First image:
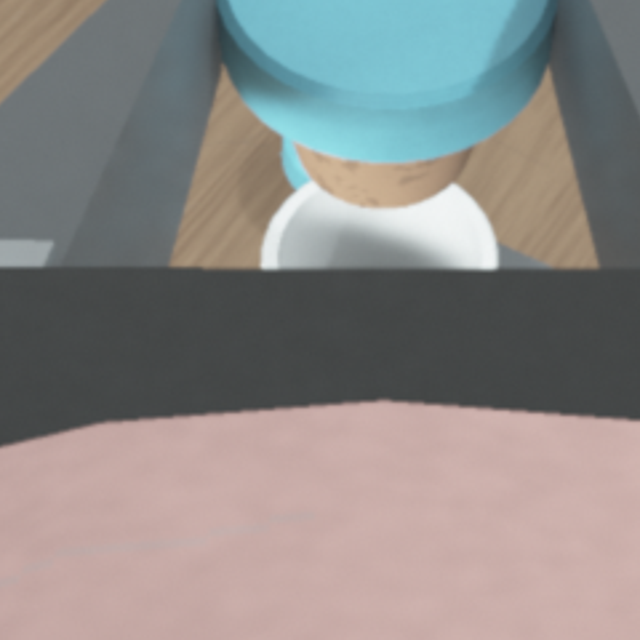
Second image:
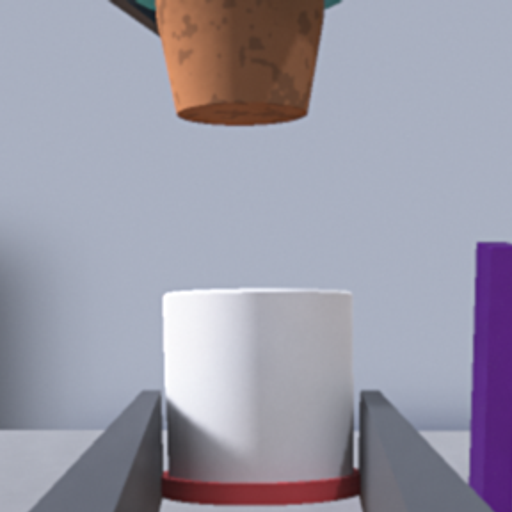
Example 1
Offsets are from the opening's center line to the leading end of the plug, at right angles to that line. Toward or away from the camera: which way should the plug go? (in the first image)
Away from the camera
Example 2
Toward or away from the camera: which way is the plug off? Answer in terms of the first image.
Toward the camera
